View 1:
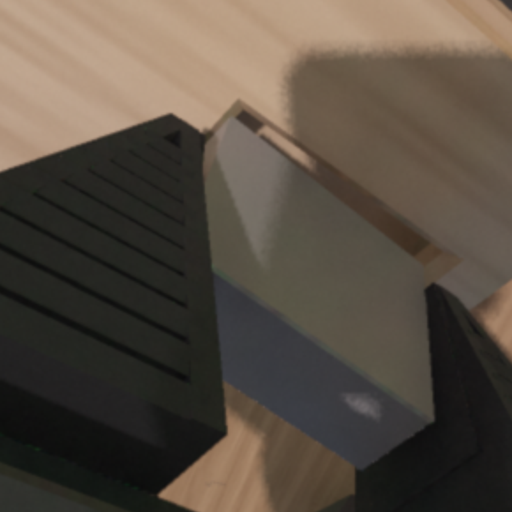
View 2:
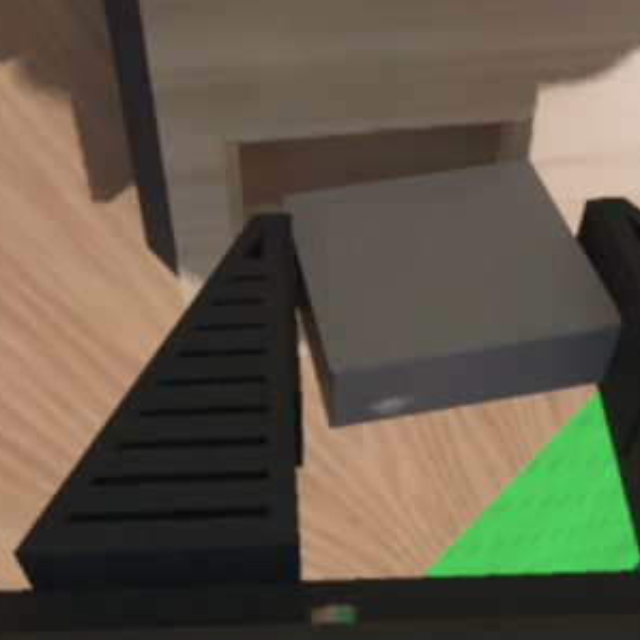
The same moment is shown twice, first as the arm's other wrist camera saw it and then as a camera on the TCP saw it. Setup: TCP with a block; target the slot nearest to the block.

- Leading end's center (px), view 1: (304,218)
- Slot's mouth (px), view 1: (314,225)
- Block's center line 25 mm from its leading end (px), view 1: (283,342)
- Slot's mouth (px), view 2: (376,183)
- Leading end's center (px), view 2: (403,206)
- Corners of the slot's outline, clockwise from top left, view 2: (238,151), (517,129), (504,213), (244,233)
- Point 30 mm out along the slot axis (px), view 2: (417,351)
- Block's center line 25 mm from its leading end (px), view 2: (462,350)
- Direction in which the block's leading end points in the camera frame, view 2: [-0.16, -0.66, 0.73]
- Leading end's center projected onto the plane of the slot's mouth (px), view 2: (399,192)
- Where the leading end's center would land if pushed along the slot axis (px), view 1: (304,205)

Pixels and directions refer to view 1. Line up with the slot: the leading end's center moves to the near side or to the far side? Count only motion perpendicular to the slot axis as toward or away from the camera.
Far side

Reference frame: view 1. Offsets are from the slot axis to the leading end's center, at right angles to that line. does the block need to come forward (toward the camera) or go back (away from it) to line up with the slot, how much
back, 3.6 mm

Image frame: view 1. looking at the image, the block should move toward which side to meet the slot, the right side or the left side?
the right side

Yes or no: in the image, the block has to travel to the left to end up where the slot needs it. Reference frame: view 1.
No

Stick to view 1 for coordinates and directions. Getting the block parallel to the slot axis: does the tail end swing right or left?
Right

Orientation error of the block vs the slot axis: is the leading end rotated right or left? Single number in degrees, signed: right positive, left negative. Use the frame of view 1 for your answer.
3

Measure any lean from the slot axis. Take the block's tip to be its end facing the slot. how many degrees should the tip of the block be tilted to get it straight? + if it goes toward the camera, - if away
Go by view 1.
+6°

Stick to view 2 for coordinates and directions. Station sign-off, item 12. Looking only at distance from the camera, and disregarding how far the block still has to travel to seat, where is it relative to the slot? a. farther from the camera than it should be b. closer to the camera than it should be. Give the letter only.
a

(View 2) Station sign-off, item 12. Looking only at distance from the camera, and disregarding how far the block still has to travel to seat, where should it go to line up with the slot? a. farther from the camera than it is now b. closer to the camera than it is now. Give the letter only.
b
